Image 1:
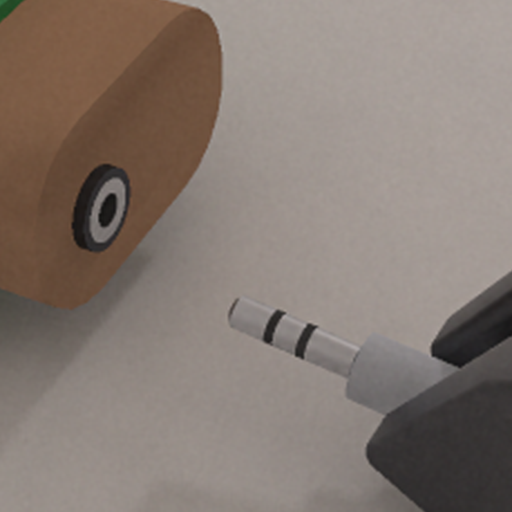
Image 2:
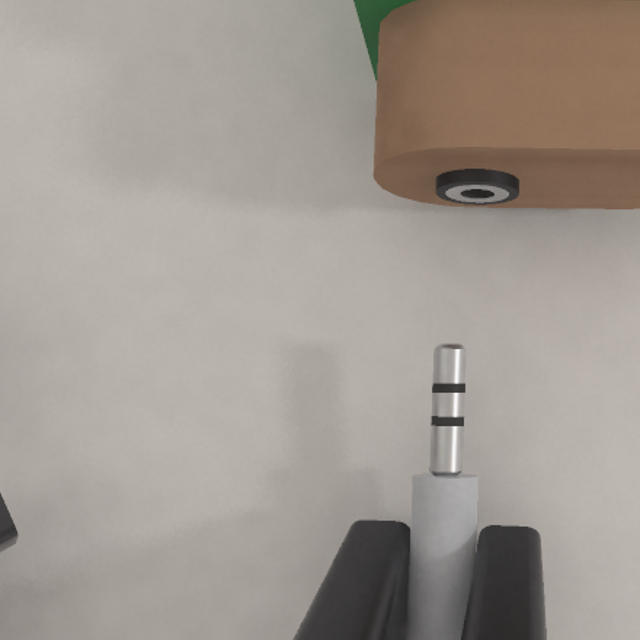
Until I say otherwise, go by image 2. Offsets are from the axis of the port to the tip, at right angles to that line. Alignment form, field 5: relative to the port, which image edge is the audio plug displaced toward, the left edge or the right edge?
Left edge
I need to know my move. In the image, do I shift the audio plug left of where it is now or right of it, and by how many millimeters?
Right of it, 3 mm
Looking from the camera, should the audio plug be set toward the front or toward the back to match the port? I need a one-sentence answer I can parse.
It should be set toward the front.
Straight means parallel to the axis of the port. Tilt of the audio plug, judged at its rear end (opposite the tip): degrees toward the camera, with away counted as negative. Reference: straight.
-7°
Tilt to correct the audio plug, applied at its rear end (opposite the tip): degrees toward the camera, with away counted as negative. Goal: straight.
7°
